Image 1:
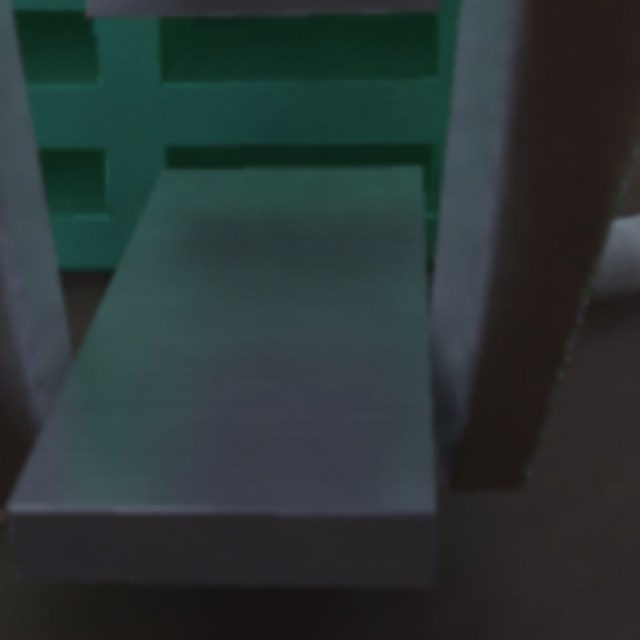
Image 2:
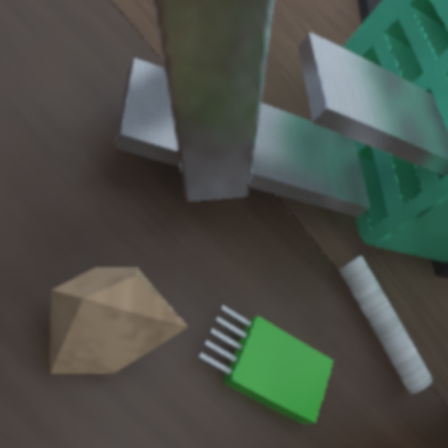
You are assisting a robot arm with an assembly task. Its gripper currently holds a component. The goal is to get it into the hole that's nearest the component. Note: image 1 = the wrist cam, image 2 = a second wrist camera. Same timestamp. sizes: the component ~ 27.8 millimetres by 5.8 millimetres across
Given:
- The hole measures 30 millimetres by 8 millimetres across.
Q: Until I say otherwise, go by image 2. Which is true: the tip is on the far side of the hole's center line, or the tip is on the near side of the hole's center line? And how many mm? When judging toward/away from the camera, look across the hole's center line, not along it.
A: near side, 0.1 mm
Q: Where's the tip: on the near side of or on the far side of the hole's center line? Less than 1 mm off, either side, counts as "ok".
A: ok
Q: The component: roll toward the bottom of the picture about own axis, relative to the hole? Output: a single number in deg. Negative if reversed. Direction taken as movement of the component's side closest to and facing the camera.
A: 0
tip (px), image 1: x=292, y=194
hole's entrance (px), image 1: x=301, y=181
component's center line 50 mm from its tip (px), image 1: x=254, y=378
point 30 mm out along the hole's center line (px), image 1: x=283, y=272
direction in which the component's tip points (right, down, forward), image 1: [0.09, -0.45, 0.89]
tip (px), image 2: x=356, y=176
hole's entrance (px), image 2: x=370, y=183
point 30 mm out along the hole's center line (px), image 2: x=298, y=159
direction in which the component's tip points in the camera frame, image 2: [0.90, 0.28, 0.34]
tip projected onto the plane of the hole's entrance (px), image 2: x=371, y=181
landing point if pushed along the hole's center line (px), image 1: x=296, y=176
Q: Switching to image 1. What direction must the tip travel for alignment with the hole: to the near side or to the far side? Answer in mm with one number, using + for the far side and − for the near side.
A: 0.5
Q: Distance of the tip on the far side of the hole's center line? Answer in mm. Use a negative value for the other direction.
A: -0.5
